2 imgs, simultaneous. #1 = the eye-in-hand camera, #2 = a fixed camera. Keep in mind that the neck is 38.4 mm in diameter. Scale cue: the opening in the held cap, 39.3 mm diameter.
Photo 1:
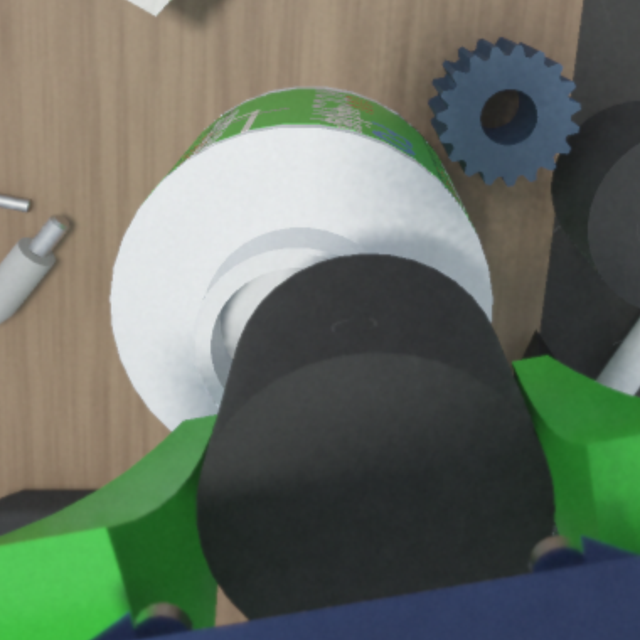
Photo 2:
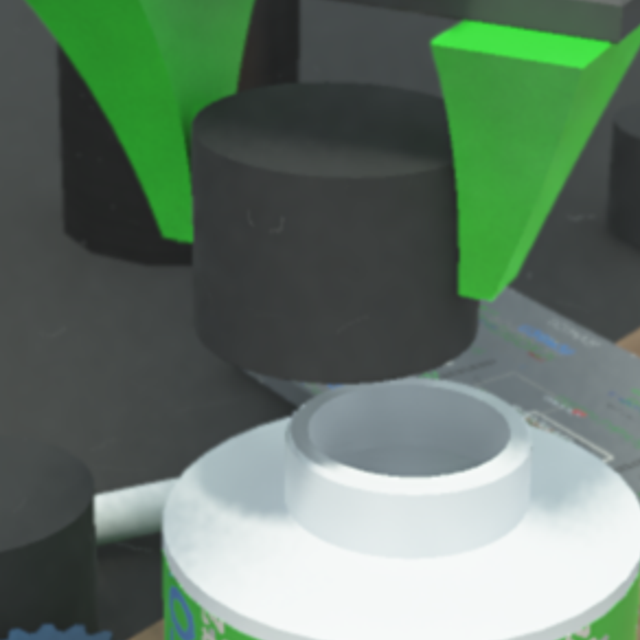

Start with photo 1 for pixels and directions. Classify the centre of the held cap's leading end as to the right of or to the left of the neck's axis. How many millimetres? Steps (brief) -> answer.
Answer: Leading end at (368, 380), neck at (297, 349)
Gap along the axis ≈ 15.7 mm
Pushed straight on, it lands at (365, 334)
Its miss has a component of 67.1 px right
Scale that way ≈ 5.55 px/mm
Offset = 67.1 / 5.55 = 12.1 mm
=> Right, 12.1 mm
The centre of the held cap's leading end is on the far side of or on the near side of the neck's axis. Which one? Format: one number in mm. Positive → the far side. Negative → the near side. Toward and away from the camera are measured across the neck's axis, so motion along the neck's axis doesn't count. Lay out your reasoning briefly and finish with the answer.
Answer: Photo 1: leading end at (368, 380), neck at (297, 349)
Photo 2: leading end at (337, 323), neck at (409, 429)
Let g be the gap along the axis, d the offset away from photo 1's camera, and s the offset to the right in photo 1
s ≈ 12.1 mm
In photo 1 it looks 3.5 mm out along the axis: 0.47 g + 0.88 d - 0.08 s = 3.5
In photo 2 it looks 15.9 mm out along the axis: 0.89 g + 0.38 d + 0.26 s = 15.9
Solving: g = 15.8 mm, d = -3.3 mm
=> -3.3
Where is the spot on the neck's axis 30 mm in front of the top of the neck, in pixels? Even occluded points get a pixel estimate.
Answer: (286, 450)
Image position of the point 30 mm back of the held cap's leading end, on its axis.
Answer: (375, 506)
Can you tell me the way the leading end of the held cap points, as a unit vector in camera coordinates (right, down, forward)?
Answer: [-0.01, -0.24, 0.97]
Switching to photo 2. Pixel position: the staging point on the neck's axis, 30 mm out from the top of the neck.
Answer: (416, 250)
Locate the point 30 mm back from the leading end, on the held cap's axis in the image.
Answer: (340, 138)
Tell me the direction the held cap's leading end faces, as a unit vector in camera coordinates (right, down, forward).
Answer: [-0.07, 0.92, 0.38]
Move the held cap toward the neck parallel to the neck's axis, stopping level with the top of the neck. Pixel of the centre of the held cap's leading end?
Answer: (335, 414)
